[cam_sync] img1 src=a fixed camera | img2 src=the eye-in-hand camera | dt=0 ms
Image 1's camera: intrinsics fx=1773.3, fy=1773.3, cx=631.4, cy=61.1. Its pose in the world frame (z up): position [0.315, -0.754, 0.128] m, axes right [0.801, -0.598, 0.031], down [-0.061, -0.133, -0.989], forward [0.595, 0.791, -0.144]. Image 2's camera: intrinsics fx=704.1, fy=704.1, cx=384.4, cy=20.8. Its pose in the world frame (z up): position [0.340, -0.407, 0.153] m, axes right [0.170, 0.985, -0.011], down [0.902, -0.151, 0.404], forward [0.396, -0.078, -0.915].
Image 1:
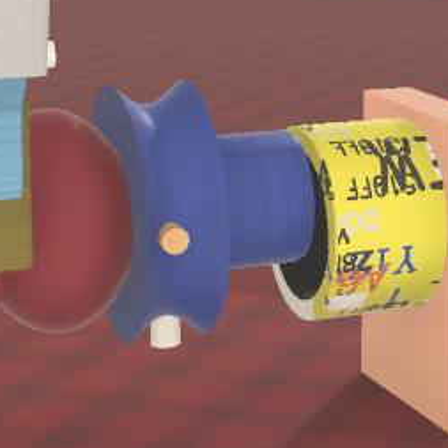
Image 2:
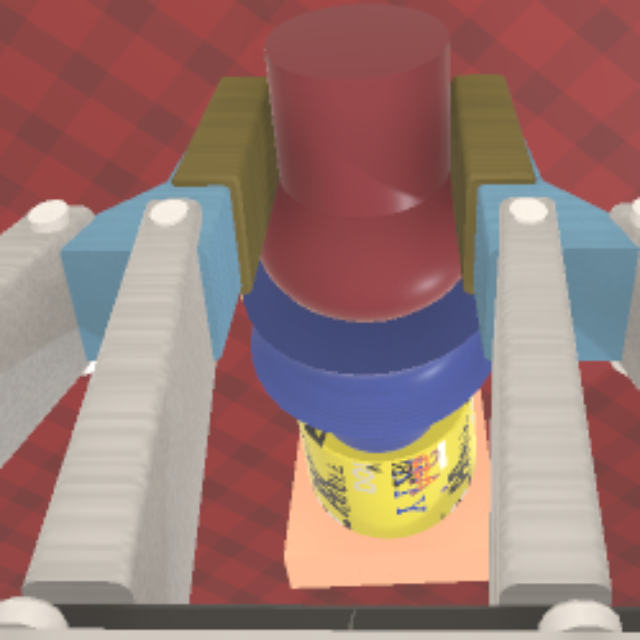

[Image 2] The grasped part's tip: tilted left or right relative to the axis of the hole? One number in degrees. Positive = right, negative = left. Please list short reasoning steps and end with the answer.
Tip at [379, 396]
50 mm back along its center line: [367, 205]
If it were straight, that would be at [355, 209]
The difference has a component of 13.0 px right
At about 5.37 px/mm, that's 13.0 / 5.37 = 2.4 mm
Its rear end leans asin(2.4 / 50) = 3° that way, so its tip points left
So: -3

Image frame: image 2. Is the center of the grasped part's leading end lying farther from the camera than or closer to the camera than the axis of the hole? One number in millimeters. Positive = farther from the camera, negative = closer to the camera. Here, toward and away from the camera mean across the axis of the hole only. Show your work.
Image 2: tip at [379, 396], hole at [382, 376]
Image 1: tip at [293, 195], hole at [298, 223]
Let g be the gap along the axis, d the offset away from image 2's camera, and s the offset to the right in image 2
s ≈ -1.2 mm
In image 2 it looks -3.8 mm out along the axis: 0.64 g + 0.77 d = -3.8
In image 1 it looks 0.5 mm out along the axis: 0.93 g + 0.04 d + 0.35 s = 0.5
Solving: g = 1.2 mm, d = -6.0 mm
So: -6.0

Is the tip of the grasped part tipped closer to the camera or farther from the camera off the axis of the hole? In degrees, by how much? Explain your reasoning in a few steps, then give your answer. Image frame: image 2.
Tip at [379, 396]
50 mm back along its center line: [367, 205]
If it were straight, that would be at [355, 209]
The difference has a component of 2.5 px farther from the camera
At about 3.42 px/mm, that's 2.5 / 3.42 = 0.7 mm
Its rear end leans asin(0.7 / 50) = 1° that way, so its tip points closer to the camera
So: Closer, 1°

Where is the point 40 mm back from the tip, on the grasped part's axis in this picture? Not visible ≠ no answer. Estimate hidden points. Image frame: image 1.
[92, 216]

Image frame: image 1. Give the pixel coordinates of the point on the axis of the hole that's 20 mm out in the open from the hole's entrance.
[202, 233]

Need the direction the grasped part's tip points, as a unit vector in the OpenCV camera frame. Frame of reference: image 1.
[0.87, -0.06, 0.49]

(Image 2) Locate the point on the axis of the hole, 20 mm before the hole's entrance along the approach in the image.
[374, 309]

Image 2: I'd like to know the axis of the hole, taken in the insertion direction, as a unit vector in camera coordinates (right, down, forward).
[0.09, 0.91, 0.40]

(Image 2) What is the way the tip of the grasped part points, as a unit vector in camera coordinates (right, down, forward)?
[0.04, 0.92, 0.38]

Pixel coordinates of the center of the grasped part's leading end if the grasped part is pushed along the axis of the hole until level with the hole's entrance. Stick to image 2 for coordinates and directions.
[380, 401]

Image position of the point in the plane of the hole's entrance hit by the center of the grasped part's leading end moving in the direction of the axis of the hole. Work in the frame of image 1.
[299, 194]
